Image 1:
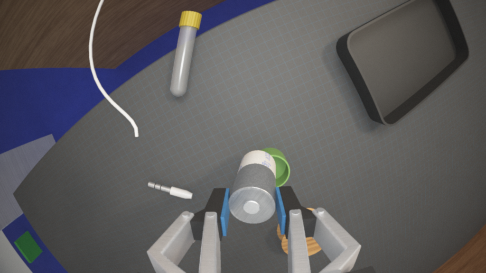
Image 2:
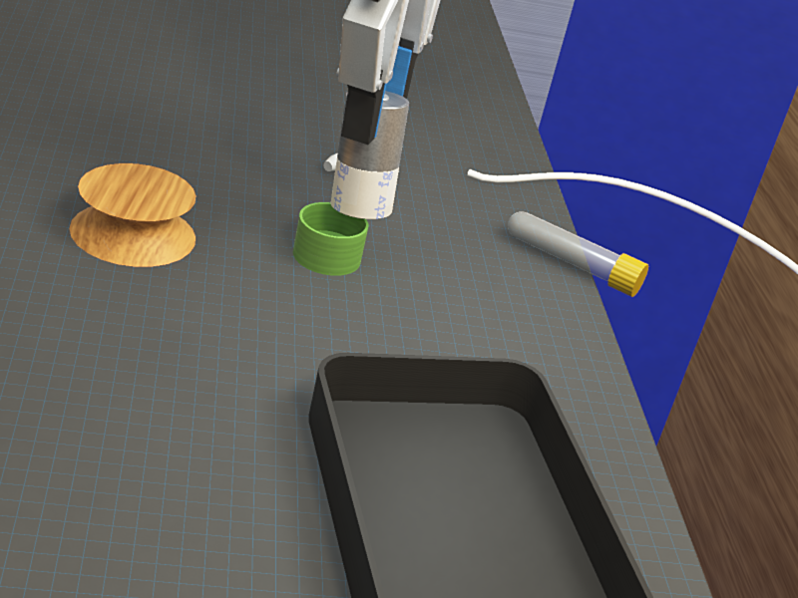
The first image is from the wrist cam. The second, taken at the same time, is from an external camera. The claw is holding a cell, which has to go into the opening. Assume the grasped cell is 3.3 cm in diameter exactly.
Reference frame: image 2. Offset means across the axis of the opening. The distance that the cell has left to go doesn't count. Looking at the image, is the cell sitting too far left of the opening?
No
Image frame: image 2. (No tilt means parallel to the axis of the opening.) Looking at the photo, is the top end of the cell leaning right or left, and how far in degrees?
Left, 3°
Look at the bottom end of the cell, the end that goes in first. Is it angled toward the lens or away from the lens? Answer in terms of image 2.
toward
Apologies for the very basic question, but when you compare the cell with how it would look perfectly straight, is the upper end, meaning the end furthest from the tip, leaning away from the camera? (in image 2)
Yes
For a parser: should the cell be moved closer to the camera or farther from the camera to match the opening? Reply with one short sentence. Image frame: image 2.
It should be moved closer to the camera.
